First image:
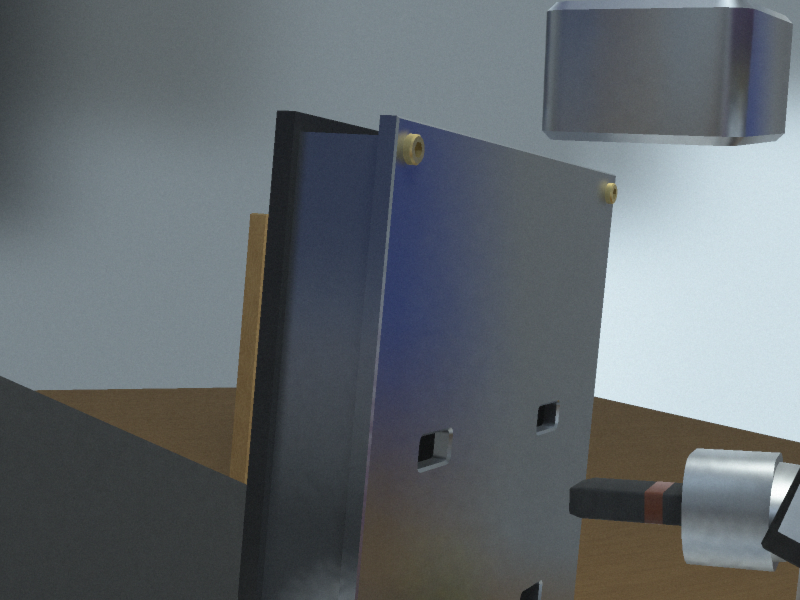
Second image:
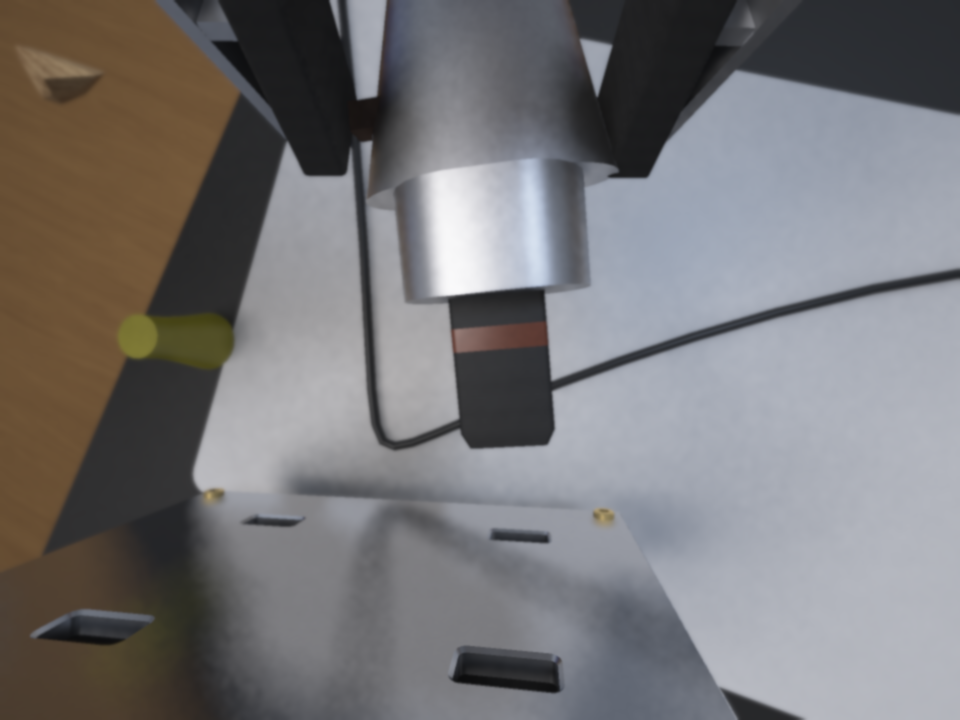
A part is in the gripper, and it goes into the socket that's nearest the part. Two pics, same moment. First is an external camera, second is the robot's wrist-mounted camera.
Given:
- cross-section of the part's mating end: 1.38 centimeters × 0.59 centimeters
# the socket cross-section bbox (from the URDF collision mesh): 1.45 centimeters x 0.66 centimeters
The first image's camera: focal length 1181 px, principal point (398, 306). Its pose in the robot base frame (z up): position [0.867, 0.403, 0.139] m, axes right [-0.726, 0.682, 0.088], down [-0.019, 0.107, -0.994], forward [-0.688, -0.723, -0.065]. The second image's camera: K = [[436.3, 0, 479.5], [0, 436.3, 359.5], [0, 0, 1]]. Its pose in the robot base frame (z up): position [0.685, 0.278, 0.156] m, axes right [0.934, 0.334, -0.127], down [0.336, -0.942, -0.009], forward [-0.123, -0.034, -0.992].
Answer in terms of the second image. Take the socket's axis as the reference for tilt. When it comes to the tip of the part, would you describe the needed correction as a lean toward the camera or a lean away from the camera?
Toward
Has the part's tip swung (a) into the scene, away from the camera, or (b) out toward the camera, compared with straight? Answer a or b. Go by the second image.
a
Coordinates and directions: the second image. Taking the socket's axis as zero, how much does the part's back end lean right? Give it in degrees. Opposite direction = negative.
-5.4
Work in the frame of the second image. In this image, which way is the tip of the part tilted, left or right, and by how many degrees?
Right, 5.4 degrees
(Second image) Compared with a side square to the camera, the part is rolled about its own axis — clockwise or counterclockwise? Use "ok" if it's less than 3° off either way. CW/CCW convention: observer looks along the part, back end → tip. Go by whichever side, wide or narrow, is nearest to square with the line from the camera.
clockwise
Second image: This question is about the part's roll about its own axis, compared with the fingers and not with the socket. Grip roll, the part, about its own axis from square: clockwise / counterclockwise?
clockwise
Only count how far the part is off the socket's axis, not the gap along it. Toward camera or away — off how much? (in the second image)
4.1 mm away from the camera.
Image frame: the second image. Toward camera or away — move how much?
4.1 mm toward the camera.
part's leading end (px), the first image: (576, 496)
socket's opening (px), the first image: (435, 449)
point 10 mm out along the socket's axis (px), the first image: (480, 457)
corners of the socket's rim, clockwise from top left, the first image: (421, 437), (452, 429), (449, 460), (418, 470)
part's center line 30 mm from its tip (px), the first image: (737, 507)
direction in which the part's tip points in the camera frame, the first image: [-0.92, -0.01, 0.38]
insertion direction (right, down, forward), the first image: [-0.88, -0.11, 0.46]
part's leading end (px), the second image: (509, 442)
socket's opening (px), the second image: (506, 667)
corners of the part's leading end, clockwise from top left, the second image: (474, 440), (547, 436), (548, 445), (469, 449)
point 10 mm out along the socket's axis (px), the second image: (507, 595)
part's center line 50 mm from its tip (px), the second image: (480, 95)
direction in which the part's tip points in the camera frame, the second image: [0.09, 0.99, 0.08]
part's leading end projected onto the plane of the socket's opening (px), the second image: (507, 648)
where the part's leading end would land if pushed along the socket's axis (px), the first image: (434, 469)
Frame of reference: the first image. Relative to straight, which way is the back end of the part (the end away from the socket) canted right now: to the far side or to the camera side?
Far side
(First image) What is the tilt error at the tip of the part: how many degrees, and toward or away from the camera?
3.8° toward the camera
